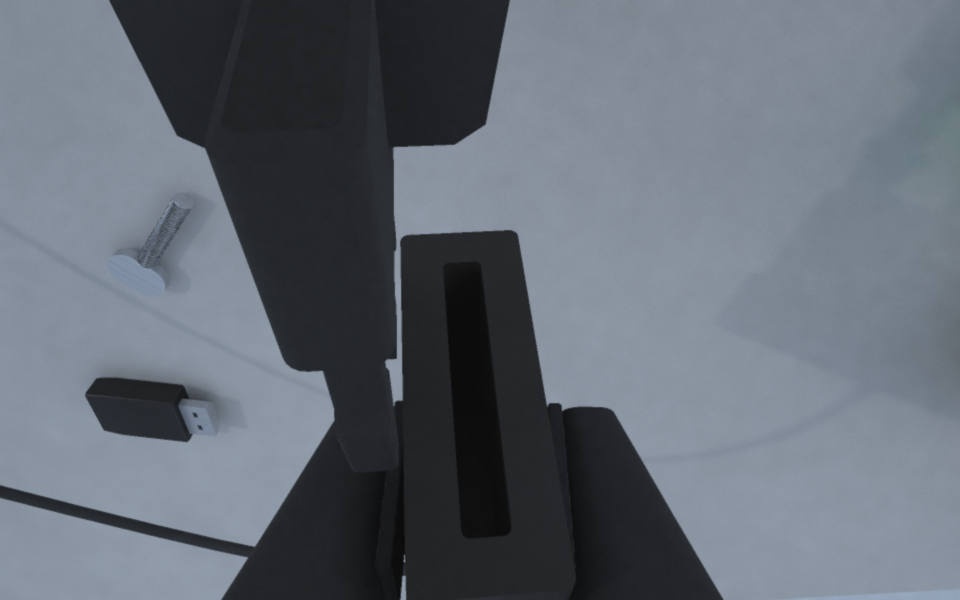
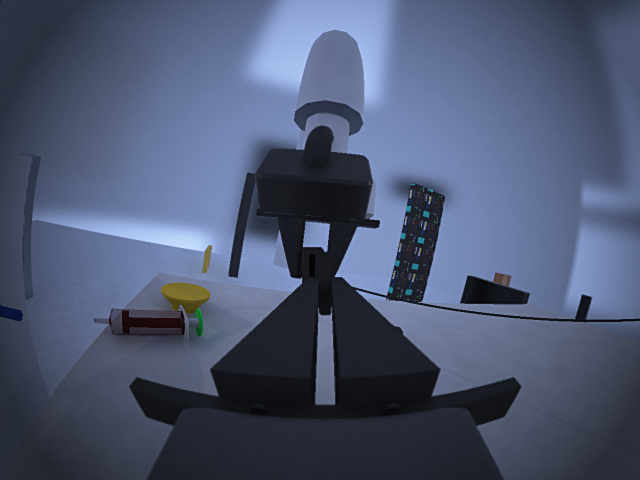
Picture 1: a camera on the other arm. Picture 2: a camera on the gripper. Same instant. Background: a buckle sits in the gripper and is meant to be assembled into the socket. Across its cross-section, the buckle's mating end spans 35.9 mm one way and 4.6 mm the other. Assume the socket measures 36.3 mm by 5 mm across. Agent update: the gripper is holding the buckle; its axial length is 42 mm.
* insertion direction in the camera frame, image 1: [-0.02, 0.63, 0.78]
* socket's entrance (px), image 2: [312, 276]
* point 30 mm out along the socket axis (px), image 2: [309, 277]
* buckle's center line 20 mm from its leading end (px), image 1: [354, 202]
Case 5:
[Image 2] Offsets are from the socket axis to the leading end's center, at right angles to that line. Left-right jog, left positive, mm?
10.5 mm
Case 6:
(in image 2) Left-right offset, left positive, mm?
-10.5 mm
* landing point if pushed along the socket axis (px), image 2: [325, 281]
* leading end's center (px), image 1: [376, 336]
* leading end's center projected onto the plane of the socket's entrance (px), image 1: [380, 359]
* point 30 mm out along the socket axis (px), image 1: [476, 176]
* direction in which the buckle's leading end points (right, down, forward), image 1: [-0.02, 0.63, 0.78]
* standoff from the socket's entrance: 4.6 mm
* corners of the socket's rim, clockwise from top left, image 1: [442, 263], [480, 261], [512, 535], [461, 539]
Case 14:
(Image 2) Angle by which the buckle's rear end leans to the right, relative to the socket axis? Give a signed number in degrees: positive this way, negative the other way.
0
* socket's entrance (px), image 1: [472, 379]
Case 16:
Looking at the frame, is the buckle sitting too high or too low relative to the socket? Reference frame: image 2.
Too low
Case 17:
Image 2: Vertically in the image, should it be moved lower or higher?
Higher
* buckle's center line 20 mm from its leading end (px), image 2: [325, 282]
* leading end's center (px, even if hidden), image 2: [325, 281]
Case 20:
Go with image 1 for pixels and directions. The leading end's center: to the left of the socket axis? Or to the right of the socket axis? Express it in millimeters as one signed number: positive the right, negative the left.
-10.4
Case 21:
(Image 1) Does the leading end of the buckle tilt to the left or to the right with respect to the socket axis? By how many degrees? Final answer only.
0°
